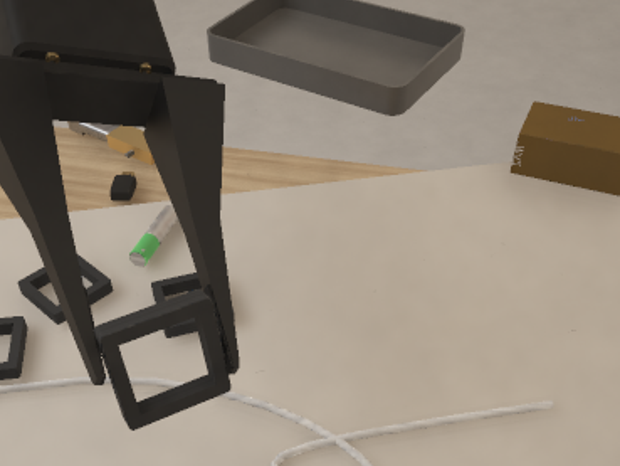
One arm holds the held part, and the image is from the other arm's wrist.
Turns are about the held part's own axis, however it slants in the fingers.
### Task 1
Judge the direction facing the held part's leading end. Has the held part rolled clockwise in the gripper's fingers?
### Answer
no

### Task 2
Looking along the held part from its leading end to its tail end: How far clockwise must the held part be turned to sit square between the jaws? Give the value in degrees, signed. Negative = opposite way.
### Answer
+19.7
